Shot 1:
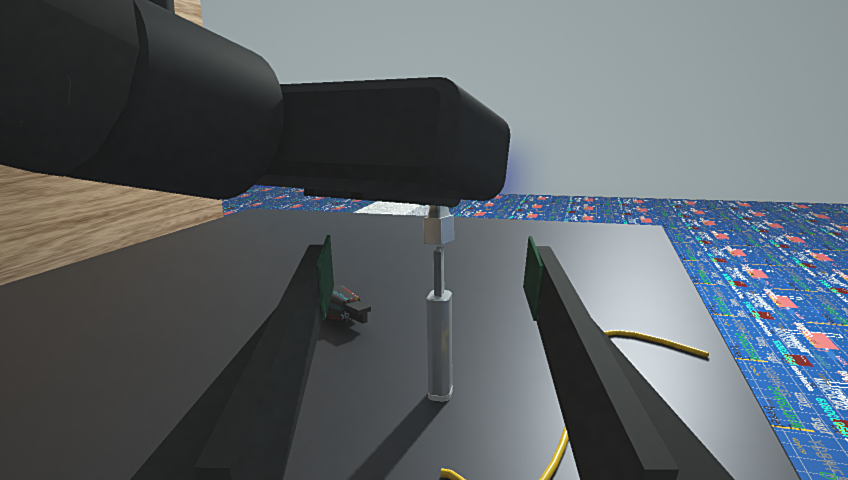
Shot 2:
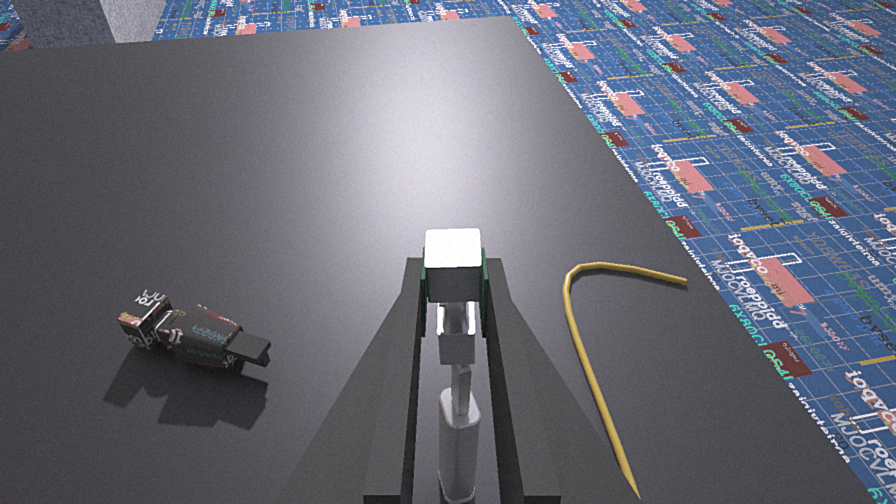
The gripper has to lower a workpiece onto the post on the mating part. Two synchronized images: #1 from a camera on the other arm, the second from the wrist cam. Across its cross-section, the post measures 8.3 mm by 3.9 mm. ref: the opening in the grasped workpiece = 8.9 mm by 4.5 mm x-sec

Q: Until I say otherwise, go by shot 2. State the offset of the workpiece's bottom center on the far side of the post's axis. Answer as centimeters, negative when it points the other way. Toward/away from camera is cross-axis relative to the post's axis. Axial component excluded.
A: +0.35

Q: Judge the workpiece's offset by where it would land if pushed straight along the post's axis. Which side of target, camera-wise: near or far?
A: Far.
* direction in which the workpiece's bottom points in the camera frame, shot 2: [0.04, 0.77, 0.63]
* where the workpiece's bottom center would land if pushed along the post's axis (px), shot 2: (457, 350)
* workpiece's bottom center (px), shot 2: (457, 346)
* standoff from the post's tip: 0.20 cm
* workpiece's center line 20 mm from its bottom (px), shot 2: (455, 300)
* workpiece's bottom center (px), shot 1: (439, 242)
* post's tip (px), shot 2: (461, 359)

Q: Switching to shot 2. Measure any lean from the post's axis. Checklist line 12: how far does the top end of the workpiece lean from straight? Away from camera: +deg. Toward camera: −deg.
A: 4°

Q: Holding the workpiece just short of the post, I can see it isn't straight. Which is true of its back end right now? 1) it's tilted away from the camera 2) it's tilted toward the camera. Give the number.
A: 1
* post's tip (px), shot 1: (438, 247)
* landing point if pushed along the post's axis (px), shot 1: (439, 246)

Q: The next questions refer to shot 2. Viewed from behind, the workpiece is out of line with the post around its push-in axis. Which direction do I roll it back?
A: Counterclockwise

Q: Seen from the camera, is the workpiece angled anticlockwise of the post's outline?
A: No
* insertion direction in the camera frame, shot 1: [0.02, 0.97, 0.24]
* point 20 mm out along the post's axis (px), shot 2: (463, 317)
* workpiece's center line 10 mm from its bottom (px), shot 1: (439, 223)

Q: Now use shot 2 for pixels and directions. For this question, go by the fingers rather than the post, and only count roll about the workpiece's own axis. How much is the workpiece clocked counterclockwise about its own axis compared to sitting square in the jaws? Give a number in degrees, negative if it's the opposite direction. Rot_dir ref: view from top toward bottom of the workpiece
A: 0

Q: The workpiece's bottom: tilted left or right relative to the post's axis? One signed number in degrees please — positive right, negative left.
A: +3
